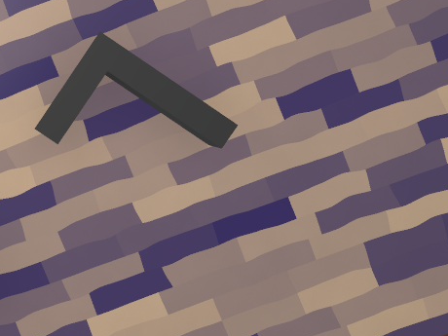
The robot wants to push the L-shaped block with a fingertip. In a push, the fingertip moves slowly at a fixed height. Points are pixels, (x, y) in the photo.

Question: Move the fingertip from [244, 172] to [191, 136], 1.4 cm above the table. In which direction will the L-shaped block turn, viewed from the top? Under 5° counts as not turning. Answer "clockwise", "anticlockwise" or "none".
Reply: none
